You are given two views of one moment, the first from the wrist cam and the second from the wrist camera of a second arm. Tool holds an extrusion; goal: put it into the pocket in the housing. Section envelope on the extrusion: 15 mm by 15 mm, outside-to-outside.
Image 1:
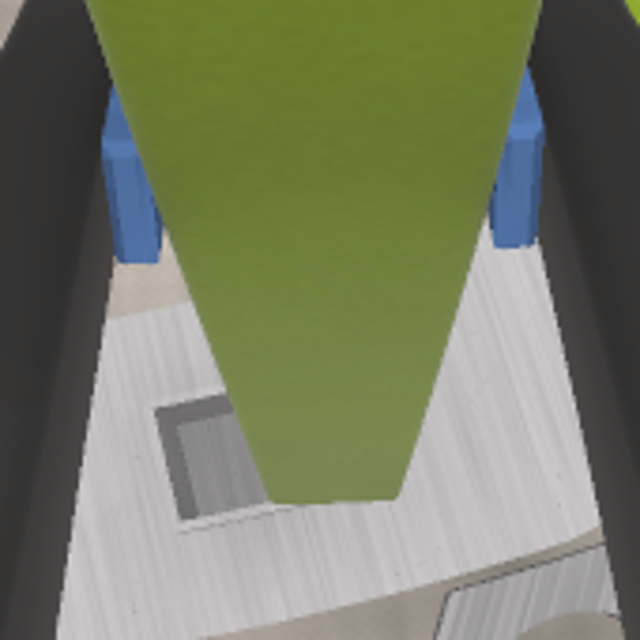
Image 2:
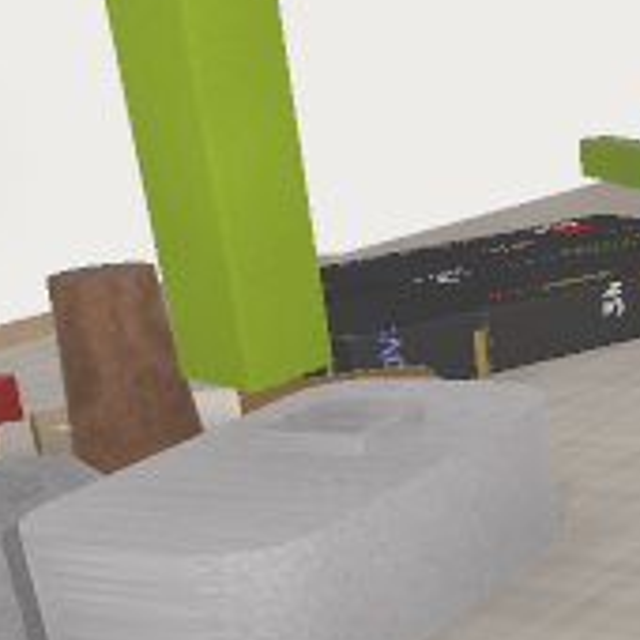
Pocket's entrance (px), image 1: (227,451)
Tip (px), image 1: (332,443)
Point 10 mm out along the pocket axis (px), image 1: (217,444)
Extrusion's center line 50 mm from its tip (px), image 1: (330,352)
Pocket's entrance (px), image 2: (341,415)
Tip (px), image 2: (257,369)
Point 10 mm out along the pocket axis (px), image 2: (330,345)
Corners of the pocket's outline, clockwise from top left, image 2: (266,428), (327,399), (415,403), (357,433)
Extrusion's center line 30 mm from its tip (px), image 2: (215,131)
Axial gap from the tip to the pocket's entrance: 1.0 cm
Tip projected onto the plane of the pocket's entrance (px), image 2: (270,439)
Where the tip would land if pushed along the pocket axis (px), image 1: (336,450)

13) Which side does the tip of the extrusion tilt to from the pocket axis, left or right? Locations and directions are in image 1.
Left

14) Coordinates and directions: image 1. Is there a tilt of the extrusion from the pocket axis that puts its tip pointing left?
Yes

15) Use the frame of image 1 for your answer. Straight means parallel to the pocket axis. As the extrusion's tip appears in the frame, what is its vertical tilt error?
Tip tilted down

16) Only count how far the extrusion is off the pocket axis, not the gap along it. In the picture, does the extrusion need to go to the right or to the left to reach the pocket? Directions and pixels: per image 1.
It needs to go to the left.

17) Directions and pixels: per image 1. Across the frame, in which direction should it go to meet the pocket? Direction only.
left

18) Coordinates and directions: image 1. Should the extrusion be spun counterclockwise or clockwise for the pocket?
Counterclockwise

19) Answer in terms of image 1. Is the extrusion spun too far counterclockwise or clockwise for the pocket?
Clockwise
